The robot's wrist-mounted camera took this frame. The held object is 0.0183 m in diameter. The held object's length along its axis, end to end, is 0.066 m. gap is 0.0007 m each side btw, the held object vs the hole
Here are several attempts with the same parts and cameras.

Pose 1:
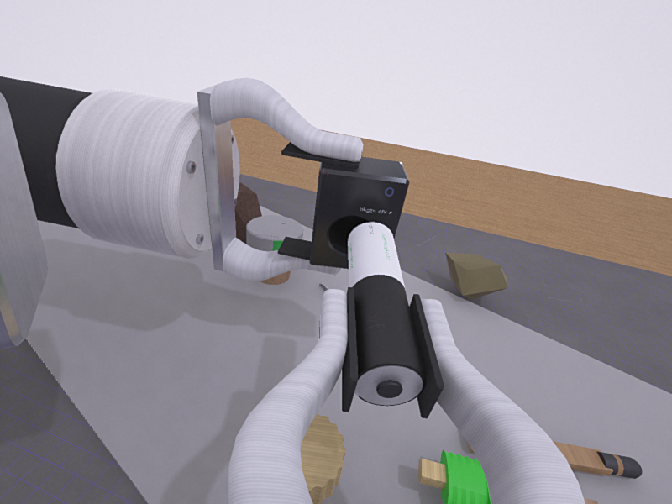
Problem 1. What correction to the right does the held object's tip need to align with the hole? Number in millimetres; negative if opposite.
-7.9

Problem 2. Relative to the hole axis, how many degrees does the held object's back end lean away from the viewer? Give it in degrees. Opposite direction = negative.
0

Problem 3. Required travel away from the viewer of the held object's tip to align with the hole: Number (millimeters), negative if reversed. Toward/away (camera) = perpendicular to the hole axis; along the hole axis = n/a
4.1
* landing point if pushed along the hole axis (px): (368, 227)
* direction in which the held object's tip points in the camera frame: [0.01, -0.58, 0.81]
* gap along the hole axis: 10.6 mm

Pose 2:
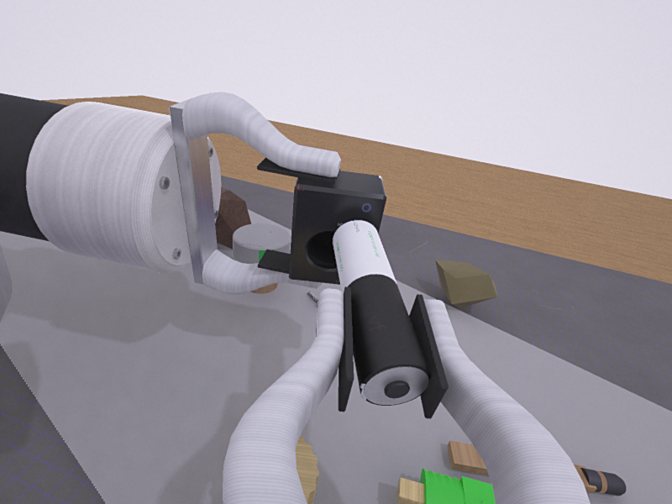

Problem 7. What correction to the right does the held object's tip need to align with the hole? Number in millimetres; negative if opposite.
-10.7

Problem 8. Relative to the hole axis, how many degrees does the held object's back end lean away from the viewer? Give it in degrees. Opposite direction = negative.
1

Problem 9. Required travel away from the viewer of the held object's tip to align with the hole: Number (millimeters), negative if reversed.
10.0
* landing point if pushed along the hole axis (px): (355, 232)
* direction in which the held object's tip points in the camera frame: [-0.11, -0.60, 0.79]
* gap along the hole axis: 5.2 mm

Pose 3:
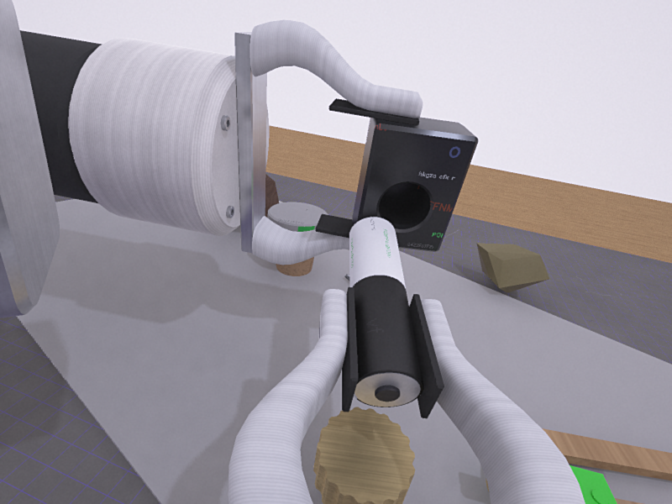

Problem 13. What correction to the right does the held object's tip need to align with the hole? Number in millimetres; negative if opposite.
14.6

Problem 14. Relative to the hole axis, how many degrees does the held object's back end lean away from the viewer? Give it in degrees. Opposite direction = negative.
5

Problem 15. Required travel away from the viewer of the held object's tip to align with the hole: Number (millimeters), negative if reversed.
-7.9
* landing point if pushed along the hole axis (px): (372, 234)
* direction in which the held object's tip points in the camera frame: [0.02, -0.64, 0.77]
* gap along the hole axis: 0.9 mm
